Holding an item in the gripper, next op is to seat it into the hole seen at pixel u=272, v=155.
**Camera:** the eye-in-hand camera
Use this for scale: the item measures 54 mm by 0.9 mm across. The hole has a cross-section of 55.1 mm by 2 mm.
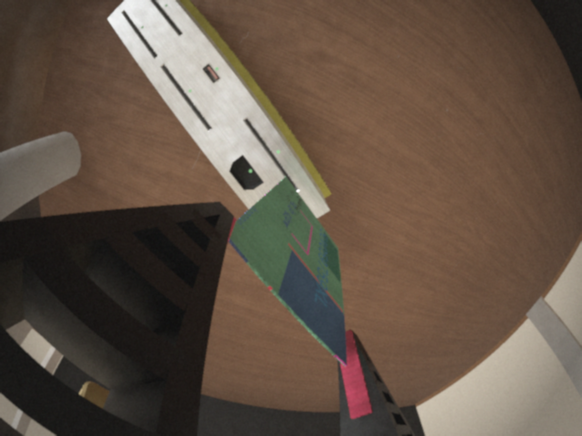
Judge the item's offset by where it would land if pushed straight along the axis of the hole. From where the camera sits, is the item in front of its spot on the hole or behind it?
behind
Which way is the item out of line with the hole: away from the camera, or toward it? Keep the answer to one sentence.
It is out of line away from the camera.
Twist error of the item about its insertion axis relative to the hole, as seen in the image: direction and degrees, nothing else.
counterclockwise 4°
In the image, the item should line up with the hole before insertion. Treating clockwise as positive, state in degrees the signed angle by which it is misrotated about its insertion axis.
-4°
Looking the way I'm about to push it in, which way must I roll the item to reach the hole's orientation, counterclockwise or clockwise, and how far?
Clockwise, 4°.
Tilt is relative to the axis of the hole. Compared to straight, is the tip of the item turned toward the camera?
No
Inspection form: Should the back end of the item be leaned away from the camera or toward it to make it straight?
The back end should be leaned 9° away from the camera.
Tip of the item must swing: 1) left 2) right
1
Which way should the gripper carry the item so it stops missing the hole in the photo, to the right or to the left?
It should carry it to the left.
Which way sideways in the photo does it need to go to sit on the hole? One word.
left
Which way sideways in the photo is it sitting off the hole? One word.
right
